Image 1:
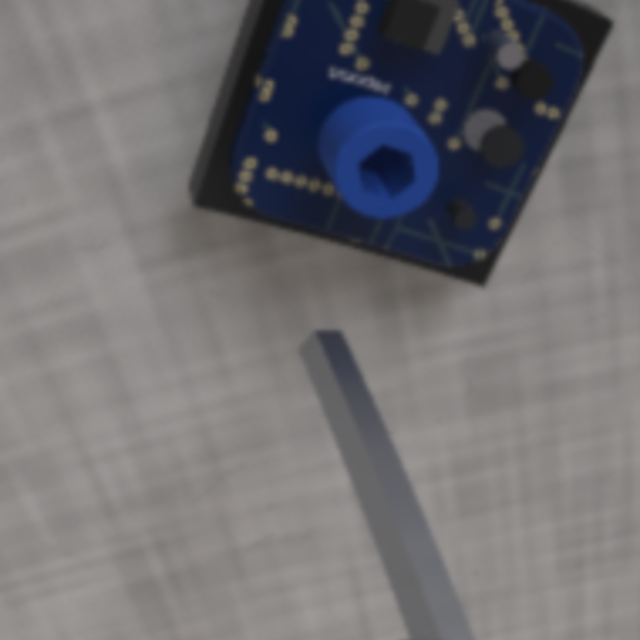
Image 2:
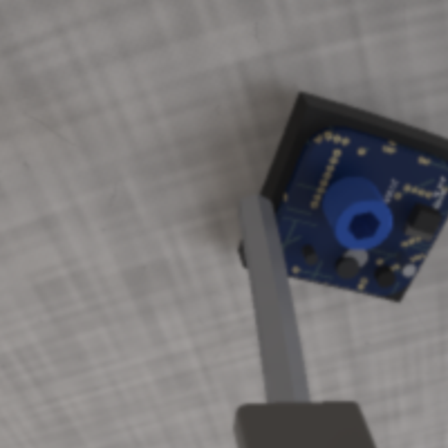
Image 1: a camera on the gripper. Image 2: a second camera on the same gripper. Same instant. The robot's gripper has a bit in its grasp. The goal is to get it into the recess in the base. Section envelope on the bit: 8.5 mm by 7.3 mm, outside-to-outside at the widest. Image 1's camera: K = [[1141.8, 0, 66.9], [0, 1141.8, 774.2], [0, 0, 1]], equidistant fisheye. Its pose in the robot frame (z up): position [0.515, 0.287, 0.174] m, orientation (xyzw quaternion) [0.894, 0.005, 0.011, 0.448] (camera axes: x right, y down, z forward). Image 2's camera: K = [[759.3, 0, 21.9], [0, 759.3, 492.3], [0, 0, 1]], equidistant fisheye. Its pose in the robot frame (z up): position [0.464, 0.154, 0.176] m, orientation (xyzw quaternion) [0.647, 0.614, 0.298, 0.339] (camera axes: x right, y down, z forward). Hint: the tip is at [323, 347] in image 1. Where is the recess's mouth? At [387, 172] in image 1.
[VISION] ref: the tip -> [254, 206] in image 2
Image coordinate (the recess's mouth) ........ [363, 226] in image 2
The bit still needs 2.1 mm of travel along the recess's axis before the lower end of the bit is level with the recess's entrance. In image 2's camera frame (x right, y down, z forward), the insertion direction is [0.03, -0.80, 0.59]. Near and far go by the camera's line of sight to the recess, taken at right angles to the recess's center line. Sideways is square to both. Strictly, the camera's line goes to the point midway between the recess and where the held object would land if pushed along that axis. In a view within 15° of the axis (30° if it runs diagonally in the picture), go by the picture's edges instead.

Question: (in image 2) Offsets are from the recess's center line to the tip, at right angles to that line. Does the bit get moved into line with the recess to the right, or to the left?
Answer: right
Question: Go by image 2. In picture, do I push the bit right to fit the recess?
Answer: Yes
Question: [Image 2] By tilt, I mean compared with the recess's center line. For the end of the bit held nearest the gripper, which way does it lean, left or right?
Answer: left
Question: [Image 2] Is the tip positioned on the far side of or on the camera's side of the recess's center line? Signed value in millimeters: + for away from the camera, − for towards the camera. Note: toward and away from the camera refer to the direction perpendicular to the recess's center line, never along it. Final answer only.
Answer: -19.7
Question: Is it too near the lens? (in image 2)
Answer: Yes
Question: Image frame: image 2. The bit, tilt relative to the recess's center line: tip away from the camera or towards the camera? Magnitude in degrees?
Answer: Towards, 2°
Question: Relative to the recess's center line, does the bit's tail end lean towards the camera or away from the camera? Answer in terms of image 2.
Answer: Away
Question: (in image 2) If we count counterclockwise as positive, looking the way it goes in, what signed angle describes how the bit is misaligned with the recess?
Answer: 13°
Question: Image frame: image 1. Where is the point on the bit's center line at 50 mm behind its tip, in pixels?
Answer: [422, 586]
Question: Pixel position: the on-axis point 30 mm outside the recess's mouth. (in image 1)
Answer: [445, 270]
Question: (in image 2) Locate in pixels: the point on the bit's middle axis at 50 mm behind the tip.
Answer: [283, 368]
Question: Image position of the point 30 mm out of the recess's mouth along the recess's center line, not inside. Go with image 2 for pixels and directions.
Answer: [403, 303]
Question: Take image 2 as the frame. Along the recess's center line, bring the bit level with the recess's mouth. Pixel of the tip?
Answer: [252, 201]
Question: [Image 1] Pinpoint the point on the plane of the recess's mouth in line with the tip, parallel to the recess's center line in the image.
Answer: [320, 340]
